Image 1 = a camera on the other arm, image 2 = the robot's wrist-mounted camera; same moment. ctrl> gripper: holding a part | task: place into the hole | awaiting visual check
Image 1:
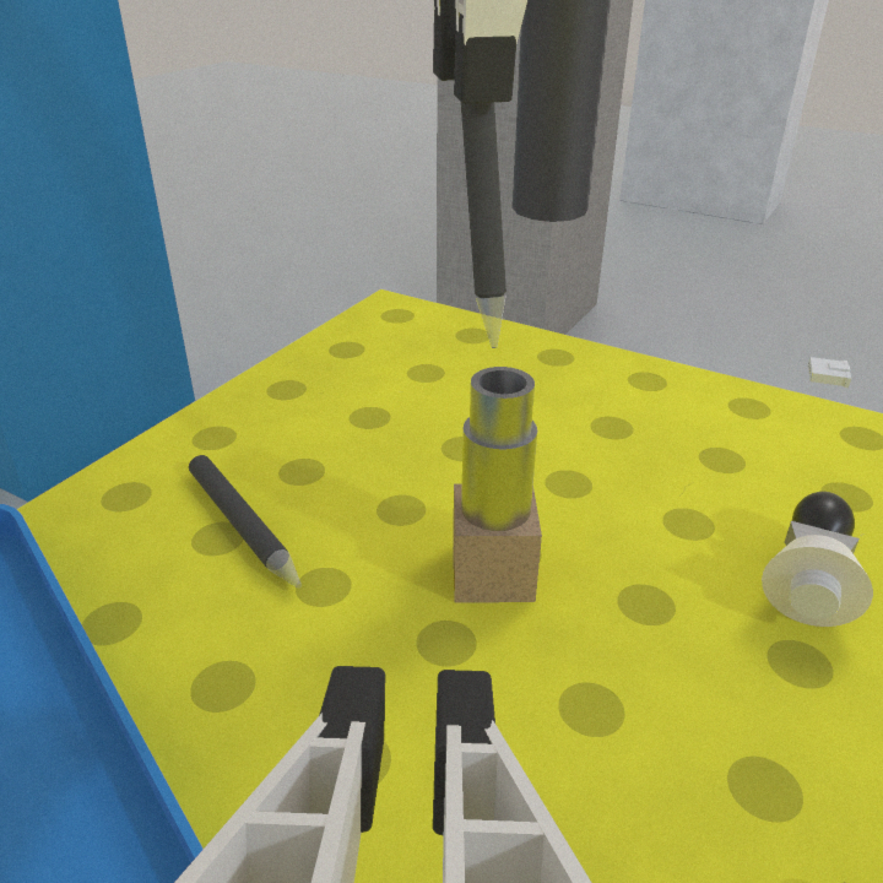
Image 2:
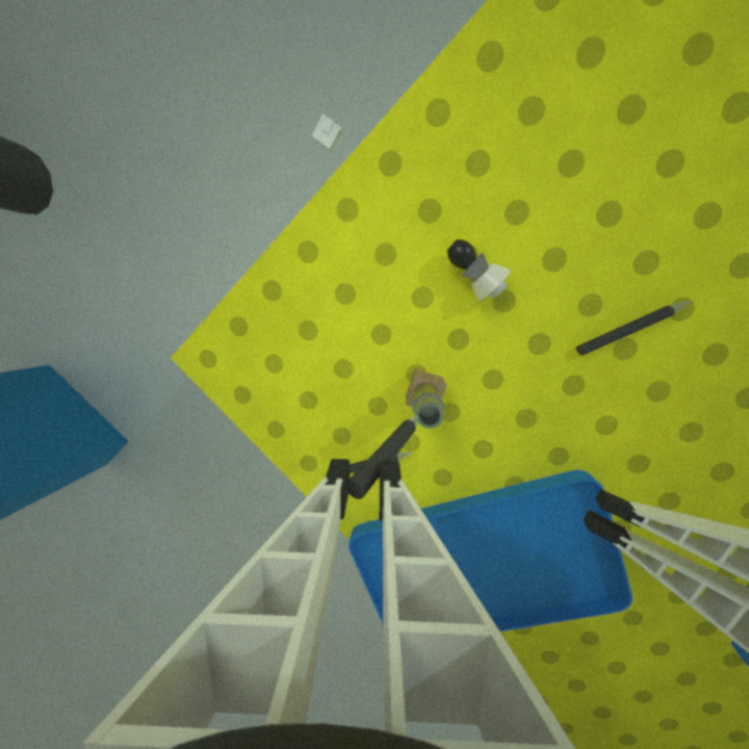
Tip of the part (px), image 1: (494, 347)
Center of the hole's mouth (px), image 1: (502, 381)
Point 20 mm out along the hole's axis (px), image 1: (505, 322)
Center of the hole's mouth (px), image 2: (429, 415)
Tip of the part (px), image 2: (416, 418)
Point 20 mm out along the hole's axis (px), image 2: (431, 426)
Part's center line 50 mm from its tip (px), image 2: (389, 448)
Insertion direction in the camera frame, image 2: [0.11, -0.22, 0.97]
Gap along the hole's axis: 7.1 mm
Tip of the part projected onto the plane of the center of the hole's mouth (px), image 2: (416, 414)
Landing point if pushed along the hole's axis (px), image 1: (493, 367)

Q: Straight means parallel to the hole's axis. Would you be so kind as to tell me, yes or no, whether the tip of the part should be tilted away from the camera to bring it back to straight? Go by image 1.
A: Yes

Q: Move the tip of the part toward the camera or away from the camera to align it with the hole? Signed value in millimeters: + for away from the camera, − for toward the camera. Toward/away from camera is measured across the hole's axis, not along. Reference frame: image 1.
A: -9.0

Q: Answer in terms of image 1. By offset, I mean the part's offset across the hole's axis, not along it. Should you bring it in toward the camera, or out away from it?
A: In toward the camera

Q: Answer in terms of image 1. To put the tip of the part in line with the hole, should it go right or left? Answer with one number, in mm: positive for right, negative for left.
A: 3.1

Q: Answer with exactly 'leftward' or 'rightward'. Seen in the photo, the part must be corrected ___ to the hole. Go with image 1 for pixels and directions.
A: rightward
